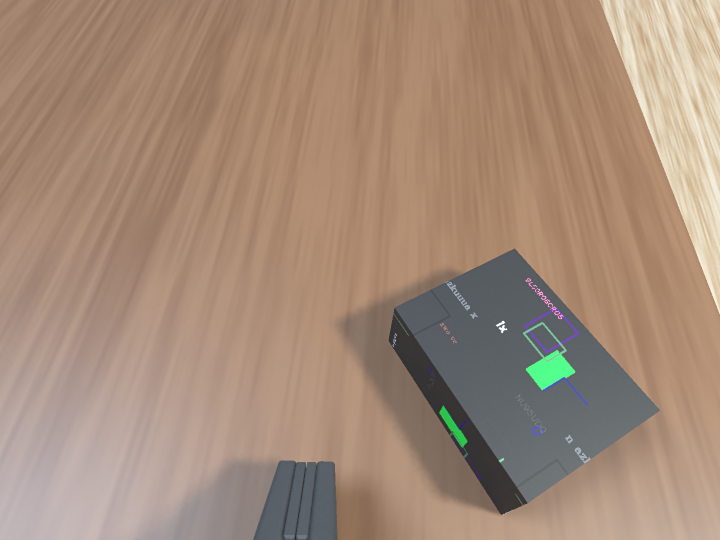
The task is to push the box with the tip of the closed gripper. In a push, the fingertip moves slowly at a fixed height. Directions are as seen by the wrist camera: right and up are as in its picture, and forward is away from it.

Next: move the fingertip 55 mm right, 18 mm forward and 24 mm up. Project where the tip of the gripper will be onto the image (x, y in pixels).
(496, 378)

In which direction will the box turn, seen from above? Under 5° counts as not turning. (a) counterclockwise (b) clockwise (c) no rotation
c

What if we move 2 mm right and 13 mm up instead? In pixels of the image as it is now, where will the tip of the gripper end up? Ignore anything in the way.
(313, 435)

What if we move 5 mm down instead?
(306, 506)

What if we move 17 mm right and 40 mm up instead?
(372, 334)
